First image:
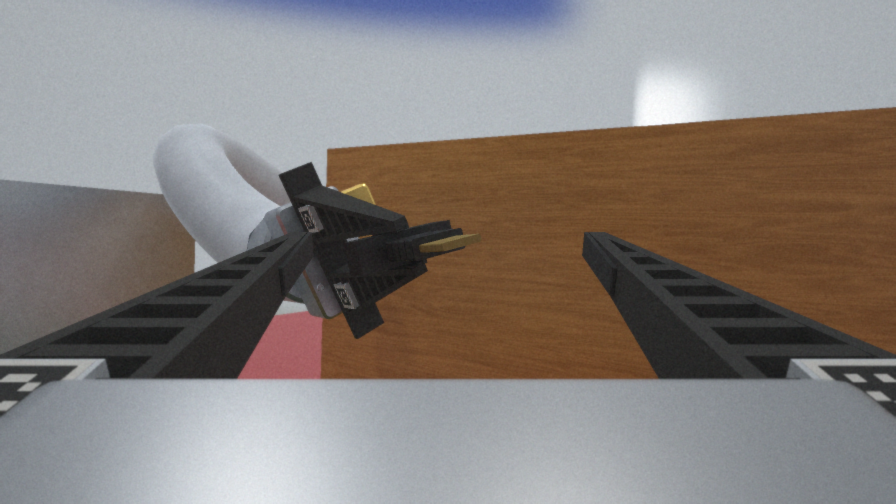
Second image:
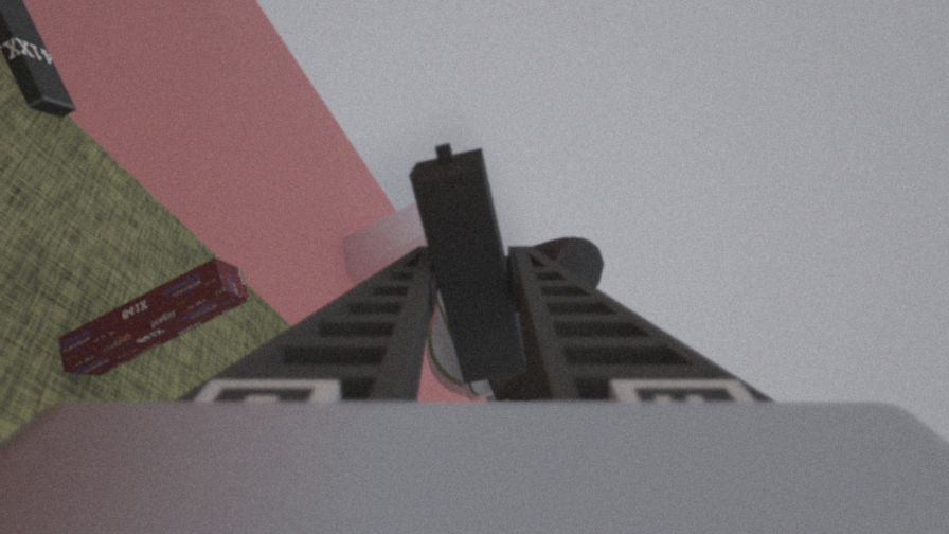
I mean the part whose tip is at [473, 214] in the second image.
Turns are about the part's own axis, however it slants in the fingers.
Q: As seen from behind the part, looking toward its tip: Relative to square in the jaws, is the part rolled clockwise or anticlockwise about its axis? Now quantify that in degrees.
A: Anticlockwise, 12.7 degrees

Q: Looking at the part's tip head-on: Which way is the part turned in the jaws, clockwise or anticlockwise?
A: Clockwise
